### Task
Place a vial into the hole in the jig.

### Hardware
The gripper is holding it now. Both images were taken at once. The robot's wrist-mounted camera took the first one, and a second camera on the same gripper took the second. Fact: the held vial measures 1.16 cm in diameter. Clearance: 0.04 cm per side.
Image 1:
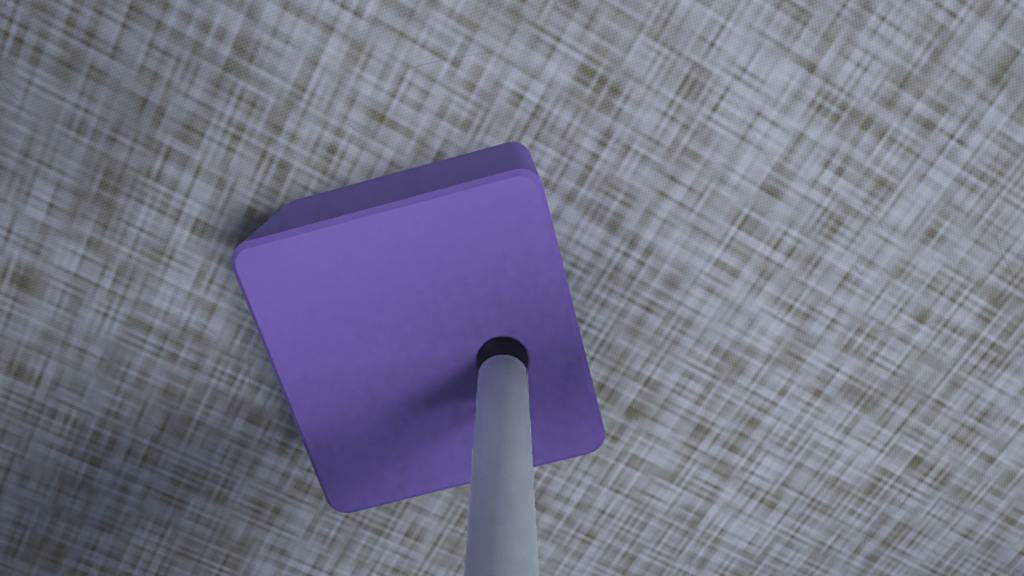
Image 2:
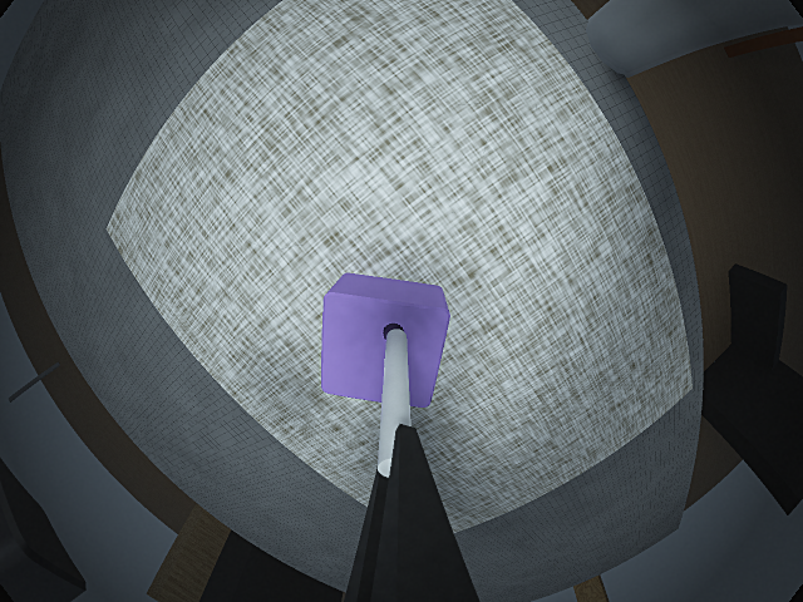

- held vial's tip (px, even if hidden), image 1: (502, 374)
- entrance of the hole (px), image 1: (502, 361)
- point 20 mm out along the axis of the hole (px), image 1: (504, 400)
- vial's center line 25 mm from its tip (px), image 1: (502, 435)
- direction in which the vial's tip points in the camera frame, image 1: [-0.01, -0.38, 0.93]
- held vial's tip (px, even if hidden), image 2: (396, 337)
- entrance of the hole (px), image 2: (393, 333)
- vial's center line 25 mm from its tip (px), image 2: (396, 361)
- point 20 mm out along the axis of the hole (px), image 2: (391, 350)
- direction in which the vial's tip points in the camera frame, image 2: [-0.01, -0.38, 0.93]
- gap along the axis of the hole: 3 mm
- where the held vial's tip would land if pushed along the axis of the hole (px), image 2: (396, 334)
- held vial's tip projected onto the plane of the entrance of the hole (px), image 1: (502, 369)
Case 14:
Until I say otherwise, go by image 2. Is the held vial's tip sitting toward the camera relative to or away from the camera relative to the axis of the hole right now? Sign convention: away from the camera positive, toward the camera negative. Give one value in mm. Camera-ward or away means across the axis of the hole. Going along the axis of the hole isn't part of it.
1
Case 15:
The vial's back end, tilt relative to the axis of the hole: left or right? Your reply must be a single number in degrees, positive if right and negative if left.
3
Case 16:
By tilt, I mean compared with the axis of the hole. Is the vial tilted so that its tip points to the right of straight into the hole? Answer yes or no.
no
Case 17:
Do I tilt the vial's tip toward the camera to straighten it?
No.
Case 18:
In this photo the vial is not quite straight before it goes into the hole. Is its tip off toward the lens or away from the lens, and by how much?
Toward the lens, 3°
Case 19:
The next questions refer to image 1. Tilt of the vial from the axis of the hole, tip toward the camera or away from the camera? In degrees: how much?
4° toward
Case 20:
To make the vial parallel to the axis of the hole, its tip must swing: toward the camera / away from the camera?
away
